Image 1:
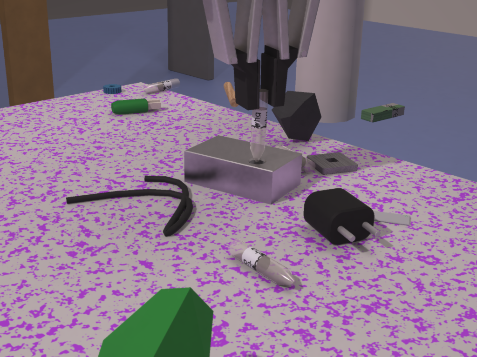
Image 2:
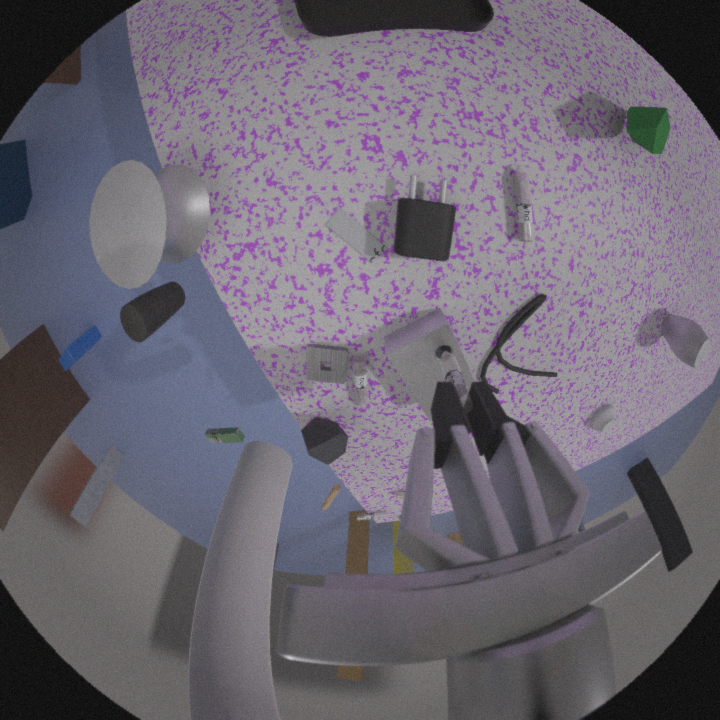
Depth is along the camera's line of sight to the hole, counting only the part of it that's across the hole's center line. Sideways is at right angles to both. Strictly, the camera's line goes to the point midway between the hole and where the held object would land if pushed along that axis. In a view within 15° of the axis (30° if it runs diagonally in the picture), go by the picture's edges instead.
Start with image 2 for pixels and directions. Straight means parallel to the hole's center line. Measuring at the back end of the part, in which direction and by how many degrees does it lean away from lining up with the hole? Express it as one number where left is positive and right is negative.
+2°

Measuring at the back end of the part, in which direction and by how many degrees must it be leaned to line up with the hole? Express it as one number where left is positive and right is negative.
-2°

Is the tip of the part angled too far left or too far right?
Too far right
